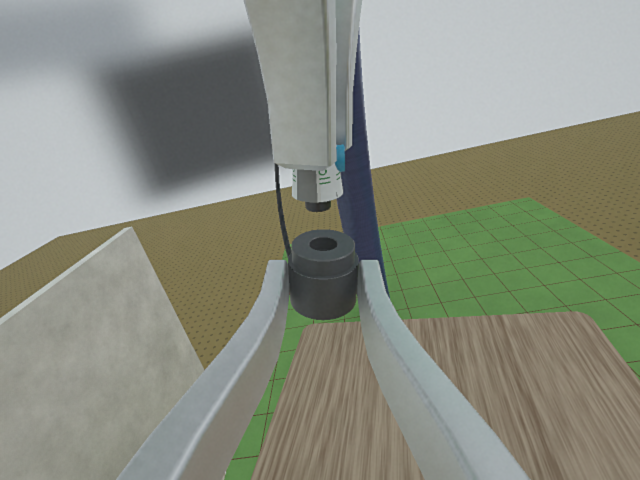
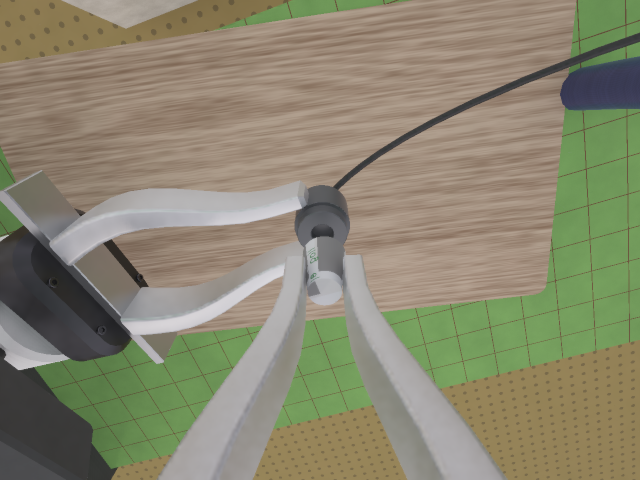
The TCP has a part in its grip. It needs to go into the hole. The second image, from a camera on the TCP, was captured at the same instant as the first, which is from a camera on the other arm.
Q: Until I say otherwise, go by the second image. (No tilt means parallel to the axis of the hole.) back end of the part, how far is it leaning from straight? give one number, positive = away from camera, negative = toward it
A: -2.6°

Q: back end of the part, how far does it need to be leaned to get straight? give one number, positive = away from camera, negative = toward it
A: +2.6°

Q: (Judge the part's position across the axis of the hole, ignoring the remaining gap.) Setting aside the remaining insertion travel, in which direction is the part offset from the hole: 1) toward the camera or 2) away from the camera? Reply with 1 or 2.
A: 1
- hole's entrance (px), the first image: (323, 243)
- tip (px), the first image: (318, 207)
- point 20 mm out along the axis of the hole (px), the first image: (323, 189)
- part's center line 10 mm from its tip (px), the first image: (316, 178)
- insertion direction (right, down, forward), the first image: [0.00, 0.88, 0.48]
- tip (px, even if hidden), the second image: (324, 247)
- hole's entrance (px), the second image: (322, 234)
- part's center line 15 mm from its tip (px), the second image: (324, 269)
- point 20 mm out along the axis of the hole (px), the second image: (322, 261)
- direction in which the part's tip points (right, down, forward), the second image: [-0.01, -0.51, 0.86]
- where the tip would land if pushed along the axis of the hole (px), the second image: (323, 230)
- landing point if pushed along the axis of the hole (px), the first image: (318, 241)

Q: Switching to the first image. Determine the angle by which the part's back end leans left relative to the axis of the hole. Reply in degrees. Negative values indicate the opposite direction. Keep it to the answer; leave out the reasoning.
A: 2.6

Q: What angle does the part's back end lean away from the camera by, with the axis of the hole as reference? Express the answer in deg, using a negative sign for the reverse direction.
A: 0.6
